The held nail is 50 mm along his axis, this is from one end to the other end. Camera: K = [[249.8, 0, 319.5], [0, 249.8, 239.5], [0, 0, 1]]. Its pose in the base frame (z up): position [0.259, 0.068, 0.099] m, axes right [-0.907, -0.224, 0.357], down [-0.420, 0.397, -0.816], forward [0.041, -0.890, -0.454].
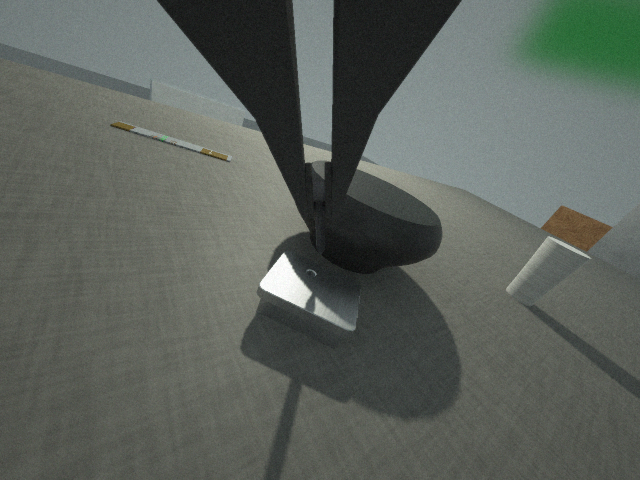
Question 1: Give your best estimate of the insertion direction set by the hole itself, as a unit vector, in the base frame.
[0.00, 0.00, -1.00]

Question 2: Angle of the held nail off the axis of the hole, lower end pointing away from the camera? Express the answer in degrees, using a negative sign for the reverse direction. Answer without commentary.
+32.1

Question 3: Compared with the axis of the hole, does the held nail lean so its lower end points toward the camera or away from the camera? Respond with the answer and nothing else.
Away

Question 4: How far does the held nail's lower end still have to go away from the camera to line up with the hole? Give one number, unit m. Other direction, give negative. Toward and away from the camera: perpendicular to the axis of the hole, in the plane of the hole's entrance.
-0.002

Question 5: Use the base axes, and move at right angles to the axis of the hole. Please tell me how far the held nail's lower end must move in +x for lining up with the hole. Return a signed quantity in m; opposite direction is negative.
+0.001

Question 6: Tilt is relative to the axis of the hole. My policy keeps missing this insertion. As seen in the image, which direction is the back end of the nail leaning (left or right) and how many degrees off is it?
Left, 13.1 degrees

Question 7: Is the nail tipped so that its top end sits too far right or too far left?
left

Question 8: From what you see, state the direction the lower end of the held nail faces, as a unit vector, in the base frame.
[-0.22, -0.52, -0.83]

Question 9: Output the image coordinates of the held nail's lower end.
[320, 254]

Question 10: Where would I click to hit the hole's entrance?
[311, 272]

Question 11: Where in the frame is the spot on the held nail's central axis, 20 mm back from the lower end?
[320, 234]

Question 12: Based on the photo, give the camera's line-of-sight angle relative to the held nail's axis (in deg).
30.6

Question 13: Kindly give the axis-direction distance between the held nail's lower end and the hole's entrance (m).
0.012

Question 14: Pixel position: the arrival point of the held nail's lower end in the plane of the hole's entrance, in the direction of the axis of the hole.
[313, 271]

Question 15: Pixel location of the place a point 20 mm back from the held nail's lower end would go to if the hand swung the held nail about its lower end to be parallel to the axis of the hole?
[334, 224]
